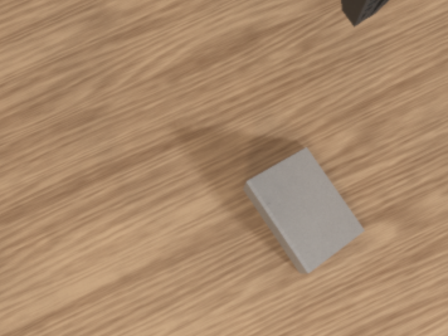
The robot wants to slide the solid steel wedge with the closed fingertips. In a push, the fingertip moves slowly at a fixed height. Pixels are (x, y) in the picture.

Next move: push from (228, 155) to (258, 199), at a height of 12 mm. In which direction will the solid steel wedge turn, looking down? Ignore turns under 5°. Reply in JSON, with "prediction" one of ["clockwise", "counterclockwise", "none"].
{"prediction": "counterclockwise"}
